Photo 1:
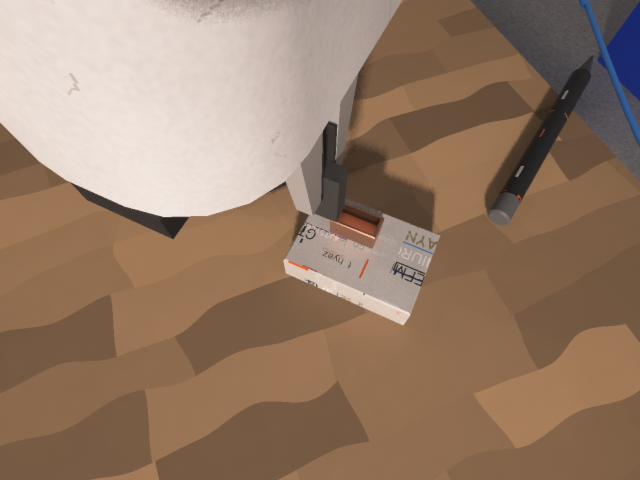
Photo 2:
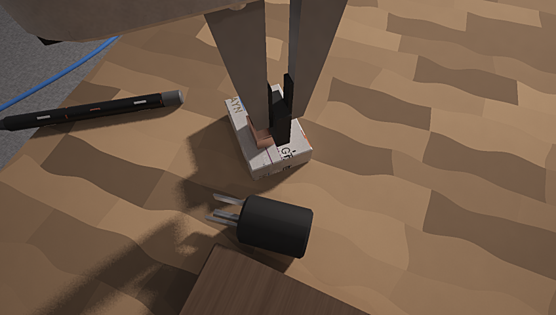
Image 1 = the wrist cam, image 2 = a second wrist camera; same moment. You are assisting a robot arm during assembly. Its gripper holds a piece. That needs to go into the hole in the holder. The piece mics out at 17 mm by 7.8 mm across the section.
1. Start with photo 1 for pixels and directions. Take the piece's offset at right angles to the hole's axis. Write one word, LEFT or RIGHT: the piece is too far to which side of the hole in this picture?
LEFT
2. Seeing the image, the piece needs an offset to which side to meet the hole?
The right
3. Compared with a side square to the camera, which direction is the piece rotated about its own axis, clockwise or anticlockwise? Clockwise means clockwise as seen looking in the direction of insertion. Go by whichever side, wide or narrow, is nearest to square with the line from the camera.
Clockwise
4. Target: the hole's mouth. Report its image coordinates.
(357, 218)
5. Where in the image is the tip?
(321, 207)
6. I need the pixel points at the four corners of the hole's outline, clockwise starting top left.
(342, 203), (380, 218), (373, 235), (334, 219)
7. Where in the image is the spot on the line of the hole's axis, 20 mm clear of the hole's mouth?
(361, 192)
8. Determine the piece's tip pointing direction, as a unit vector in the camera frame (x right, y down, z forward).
[0.00, 0.45, 0.89]
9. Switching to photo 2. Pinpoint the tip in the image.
(277, 133)
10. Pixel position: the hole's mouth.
(259, 125)
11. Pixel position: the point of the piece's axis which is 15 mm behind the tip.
(277, 117)
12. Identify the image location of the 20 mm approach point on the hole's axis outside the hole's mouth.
(257, 105)
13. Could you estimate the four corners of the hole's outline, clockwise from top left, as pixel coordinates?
(248, 116), (261, 112), (271, 134), (258, 139)
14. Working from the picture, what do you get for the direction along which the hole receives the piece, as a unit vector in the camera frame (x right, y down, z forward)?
[0.00, 0.45, 0.89]
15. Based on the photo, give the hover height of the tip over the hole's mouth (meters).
0.0084
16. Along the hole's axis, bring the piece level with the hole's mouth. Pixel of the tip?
(277, 140)
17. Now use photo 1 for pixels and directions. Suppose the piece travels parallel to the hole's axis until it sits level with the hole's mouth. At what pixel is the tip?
(320, 217)
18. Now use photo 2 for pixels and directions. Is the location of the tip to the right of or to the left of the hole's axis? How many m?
0.0102 m right
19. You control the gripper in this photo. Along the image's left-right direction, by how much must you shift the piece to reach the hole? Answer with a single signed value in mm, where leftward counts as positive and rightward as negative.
+10.2 mm
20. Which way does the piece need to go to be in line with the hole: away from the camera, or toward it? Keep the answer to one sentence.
It needs to go away from the camera.
